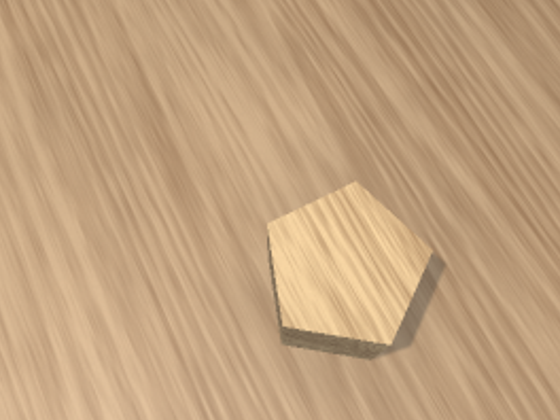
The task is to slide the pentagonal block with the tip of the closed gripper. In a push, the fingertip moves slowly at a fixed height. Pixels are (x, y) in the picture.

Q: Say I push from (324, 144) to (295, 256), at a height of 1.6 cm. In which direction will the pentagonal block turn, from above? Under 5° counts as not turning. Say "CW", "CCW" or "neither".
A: CCW
